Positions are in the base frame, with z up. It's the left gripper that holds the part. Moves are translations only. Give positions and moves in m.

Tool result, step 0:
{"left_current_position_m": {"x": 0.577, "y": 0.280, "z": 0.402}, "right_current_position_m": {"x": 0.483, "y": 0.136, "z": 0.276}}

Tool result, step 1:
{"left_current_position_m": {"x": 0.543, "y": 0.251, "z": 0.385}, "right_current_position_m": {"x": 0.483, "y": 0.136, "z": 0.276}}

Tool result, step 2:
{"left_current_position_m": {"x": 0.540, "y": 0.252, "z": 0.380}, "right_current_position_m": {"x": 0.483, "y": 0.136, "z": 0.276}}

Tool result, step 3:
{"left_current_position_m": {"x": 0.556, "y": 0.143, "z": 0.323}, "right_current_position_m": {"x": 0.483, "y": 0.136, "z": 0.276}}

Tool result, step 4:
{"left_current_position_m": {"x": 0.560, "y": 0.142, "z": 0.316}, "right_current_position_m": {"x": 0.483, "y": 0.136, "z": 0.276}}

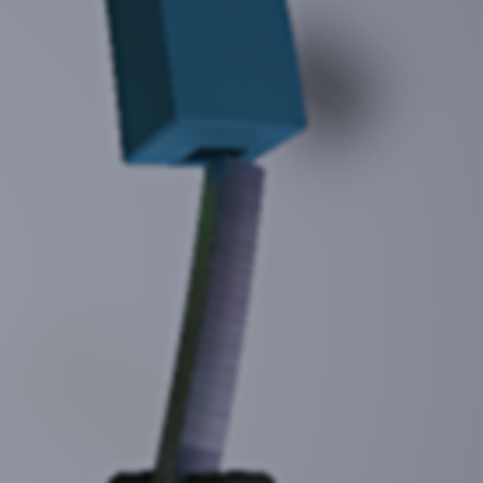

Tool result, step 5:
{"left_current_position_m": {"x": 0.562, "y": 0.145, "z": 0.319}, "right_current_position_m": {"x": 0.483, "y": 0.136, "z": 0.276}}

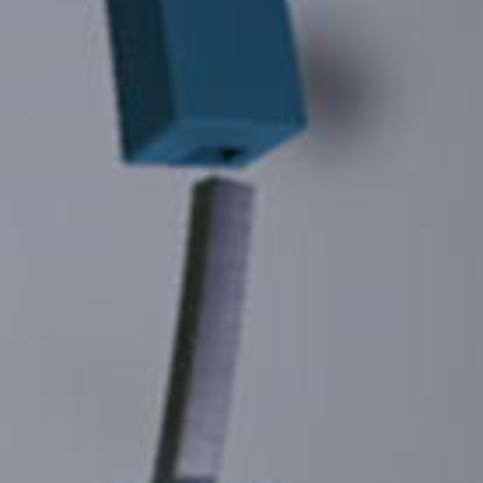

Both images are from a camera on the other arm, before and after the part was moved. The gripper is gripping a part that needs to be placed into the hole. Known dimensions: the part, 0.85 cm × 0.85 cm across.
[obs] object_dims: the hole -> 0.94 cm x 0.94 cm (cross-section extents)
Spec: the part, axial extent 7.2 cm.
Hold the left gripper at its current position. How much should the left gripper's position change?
{"x": 0.000, "y": 0.000, "z": 0.000}
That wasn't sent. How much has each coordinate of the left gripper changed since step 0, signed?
{"x": -0.015, "y": -0.135, "z": -0.083}
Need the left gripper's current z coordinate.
0.319
